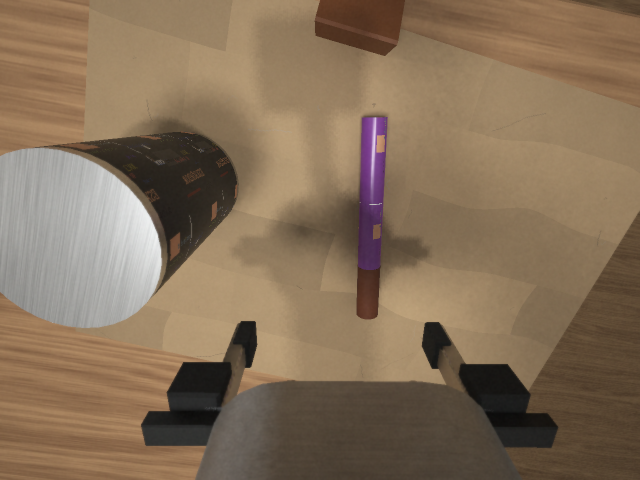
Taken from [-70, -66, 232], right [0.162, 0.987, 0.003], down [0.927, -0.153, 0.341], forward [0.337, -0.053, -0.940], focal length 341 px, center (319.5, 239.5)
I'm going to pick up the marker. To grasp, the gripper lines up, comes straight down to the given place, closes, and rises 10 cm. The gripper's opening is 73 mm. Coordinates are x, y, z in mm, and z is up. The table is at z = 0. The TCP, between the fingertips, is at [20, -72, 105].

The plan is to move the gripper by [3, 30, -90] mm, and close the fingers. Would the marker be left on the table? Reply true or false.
true

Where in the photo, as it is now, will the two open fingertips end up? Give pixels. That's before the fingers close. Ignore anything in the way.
[322, 252] and [429, 253]
